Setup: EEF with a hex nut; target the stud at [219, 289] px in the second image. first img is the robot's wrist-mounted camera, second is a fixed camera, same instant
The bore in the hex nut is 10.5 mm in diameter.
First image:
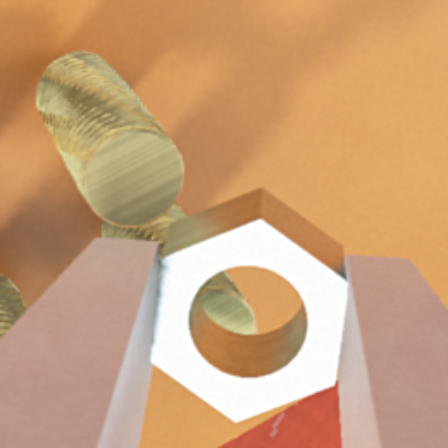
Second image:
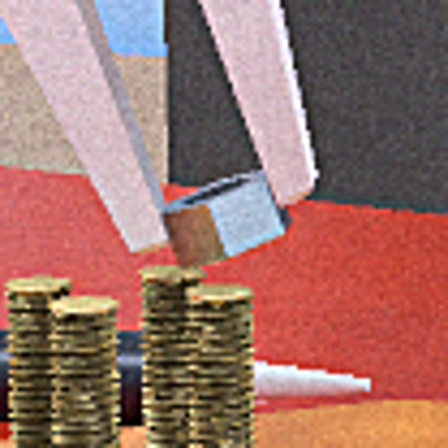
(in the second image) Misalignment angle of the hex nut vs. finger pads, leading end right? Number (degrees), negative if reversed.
0
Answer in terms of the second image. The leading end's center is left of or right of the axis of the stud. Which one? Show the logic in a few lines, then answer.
Leading end at [236, 246], stud at [219, 289]
Gap along the axis ≈ 4.9 mm
Pushed straight on, it lands at [237, 280]
Its miss has a component of 18.2 px right
Scale that way ≈ 7.01 px/mm
Offset = 18.2 / 7.01 = 2.6 mm
So: Right
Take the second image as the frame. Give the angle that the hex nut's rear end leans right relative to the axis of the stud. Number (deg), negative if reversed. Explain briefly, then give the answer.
Leading end at [236, 246]
10 mm back along its center line: [212, 181]
If it were straight, that would be at [235, 177]
The difference has a component of 22.7 px left
At about 7.0 px/mm, that's 22.7 / 7.0 = 3.2 mm
Its rear end leans asin(3.2 / 10) = 19° that way, so its leading end points right
So: -19
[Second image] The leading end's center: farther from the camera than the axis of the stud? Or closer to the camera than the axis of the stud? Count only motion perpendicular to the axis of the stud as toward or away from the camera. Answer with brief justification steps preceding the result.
The second image: leading end at [236, 246], stud at [219, 289]
The first image: leading end at [250, 281], stud at [210, 337]
Let g be the gap along the axis, d the offset away from the second image's camera, and s the offset to the right in the second image
s ≈ 2.6 mm
In the second image it looks 6.1 mm out along the axis: 0.98 g + 0.18 d = 6.1
In the first image it looks -2.2 mm out along the axis: 0.51 g - 0.76 d + 0.4 s = -2.2
Solving: g = 4.8 mm, d = 7.5 mm
So: Farther
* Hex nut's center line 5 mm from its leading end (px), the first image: [248, 304]
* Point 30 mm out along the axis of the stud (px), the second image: [214, 77]
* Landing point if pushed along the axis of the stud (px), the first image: [235, 260]
